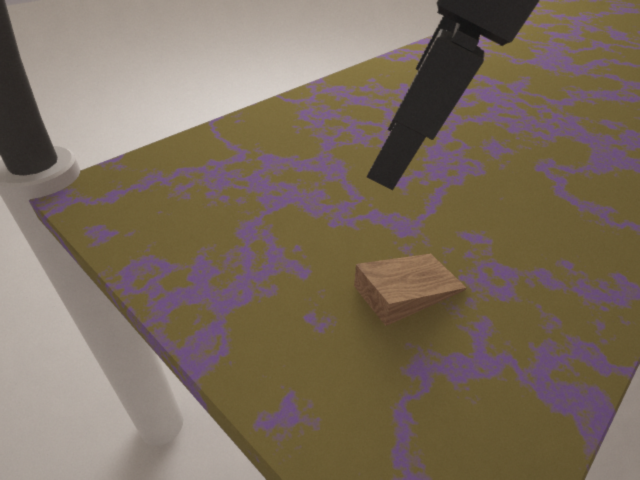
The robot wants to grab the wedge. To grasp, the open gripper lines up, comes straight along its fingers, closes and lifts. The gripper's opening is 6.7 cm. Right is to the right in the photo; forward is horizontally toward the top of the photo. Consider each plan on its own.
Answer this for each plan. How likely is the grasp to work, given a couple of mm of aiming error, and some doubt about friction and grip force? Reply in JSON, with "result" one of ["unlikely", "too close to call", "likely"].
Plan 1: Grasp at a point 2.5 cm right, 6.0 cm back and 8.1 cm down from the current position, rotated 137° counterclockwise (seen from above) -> {"result": "unlikely"}
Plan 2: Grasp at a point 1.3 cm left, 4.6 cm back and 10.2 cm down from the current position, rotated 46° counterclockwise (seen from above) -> {"result": "likely"}
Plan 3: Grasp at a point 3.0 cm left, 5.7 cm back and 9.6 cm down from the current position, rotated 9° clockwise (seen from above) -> {"result": "unlikely"}
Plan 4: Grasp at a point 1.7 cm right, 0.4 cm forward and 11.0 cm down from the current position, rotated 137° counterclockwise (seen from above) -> {"result": "unlikely"}
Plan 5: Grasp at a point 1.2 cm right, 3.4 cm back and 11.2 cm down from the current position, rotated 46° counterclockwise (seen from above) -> {"result": "likely"}
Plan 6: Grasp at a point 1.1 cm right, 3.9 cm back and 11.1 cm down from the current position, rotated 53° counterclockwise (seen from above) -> {"result": "likely"}
